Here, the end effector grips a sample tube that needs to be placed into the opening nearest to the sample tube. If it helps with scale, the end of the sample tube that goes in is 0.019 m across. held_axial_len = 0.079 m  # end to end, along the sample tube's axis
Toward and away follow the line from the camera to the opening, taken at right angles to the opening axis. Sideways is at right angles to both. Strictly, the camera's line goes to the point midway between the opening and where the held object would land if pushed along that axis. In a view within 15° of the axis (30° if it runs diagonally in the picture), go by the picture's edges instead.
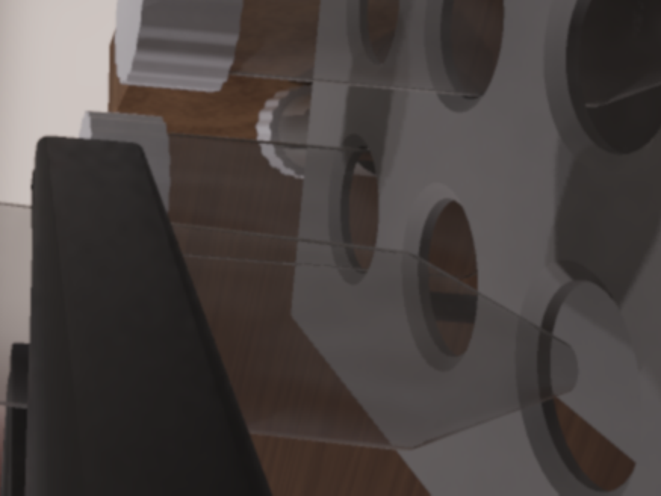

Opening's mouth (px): x=572, y=381
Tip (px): x=565, y=367

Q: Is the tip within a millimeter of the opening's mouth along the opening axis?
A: Yes
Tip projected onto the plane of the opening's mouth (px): x=567, y=367

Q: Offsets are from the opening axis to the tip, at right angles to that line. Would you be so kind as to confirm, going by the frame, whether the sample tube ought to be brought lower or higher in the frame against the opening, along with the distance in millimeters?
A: Lower, 1 mm

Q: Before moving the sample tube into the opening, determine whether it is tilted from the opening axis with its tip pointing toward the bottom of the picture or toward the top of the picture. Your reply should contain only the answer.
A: Down

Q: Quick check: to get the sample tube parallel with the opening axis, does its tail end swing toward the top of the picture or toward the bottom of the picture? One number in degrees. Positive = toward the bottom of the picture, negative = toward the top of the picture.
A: 2.1

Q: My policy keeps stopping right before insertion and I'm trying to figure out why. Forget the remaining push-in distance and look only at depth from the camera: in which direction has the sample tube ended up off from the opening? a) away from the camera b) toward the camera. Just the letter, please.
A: a

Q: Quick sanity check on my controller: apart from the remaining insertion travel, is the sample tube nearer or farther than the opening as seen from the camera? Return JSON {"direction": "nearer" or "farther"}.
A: {"direction": "farther"}

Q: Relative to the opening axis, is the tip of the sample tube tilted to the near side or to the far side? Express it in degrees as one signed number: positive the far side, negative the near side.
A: 1.1
